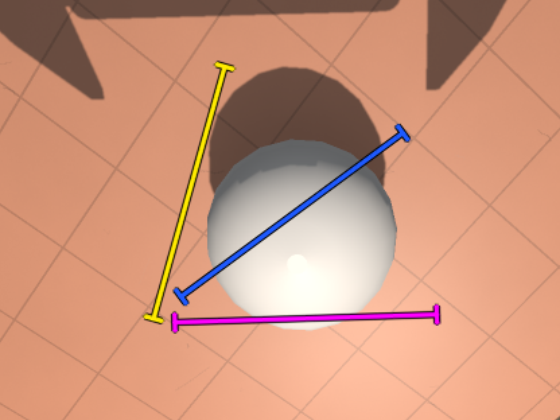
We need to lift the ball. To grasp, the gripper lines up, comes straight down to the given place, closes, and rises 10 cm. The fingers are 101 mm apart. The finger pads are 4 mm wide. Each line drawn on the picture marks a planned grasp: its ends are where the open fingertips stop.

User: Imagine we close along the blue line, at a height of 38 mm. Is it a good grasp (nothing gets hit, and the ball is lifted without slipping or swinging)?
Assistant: Yes
